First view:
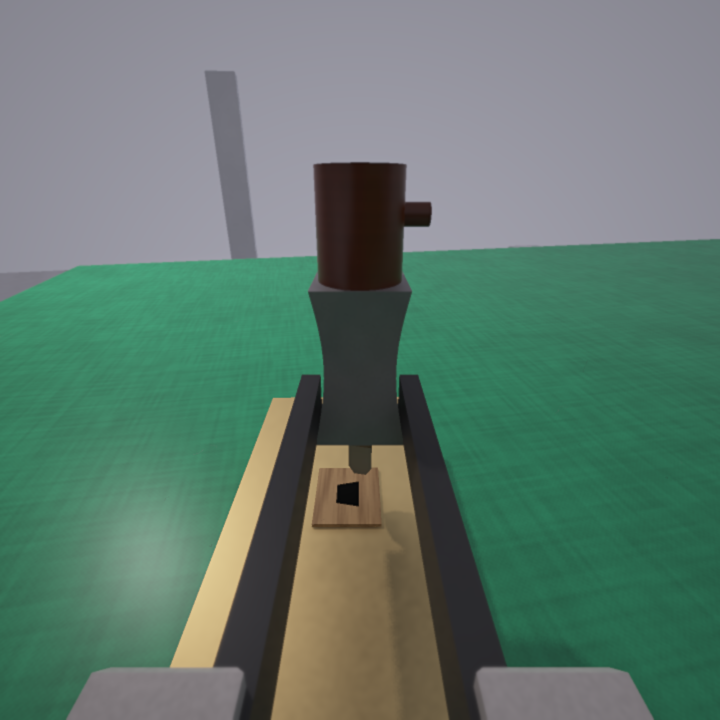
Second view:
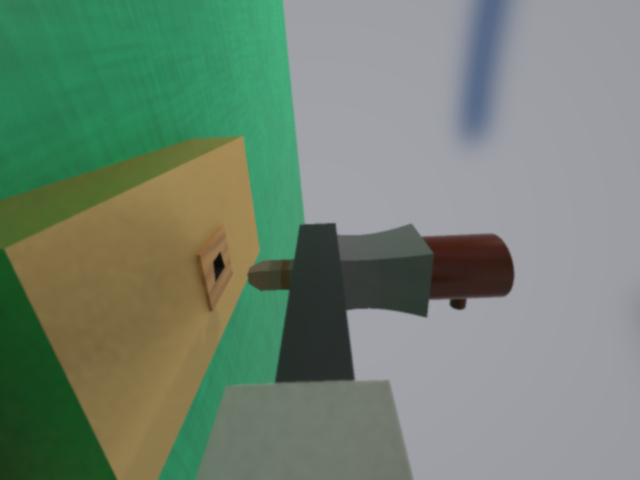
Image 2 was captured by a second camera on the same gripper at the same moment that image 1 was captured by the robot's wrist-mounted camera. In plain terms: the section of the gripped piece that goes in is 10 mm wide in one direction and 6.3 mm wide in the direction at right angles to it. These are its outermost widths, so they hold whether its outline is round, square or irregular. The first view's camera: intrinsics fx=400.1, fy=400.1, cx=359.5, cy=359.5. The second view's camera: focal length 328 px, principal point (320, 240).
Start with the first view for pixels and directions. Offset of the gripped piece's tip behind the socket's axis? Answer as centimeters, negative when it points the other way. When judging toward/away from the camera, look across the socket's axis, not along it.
-0.03

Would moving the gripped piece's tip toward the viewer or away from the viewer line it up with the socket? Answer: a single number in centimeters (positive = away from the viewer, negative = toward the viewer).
+0.03

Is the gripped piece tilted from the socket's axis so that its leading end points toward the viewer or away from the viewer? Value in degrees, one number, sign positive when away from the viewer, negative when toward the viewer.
-1

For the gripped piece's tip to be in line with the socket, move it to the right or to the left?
Left

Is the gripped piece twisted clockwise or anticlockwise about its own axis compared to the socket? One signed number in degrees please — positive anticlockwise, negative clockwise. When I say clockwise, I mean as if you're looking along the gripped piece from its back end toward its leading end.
0

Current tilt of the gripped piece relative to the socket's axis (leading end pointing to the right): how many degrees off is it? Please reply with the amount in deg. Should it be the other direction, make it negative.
-1

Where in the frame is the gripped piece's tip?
(360, 468)

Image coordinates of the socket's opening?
(347, 493)

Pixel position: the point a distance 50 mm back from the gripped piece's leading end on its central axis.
(360, 299)

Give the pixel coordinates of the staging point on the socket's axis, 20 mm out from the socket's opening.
(346, 438)

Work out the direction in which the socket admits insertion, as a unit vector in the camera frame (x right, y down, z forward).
[0.01, 0.90, 0.43]

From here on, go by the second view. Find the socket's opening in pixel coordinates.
(218, 265)

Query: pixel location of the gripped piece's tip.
(249, 274)

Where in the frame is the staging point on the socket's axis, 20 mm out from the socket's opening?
(280, 263)

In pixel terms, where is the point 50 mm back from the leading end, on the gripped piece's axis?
(403, 268)

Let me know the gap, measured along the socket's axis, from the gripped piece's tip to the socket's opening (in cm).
0.95 cm

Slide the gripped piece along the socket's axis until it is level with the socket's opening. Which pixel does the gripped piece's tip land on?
(220, 275)

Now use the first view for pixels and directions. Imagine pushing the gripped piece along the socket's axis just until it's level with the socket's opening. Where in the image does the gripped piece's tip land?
(360, 493)
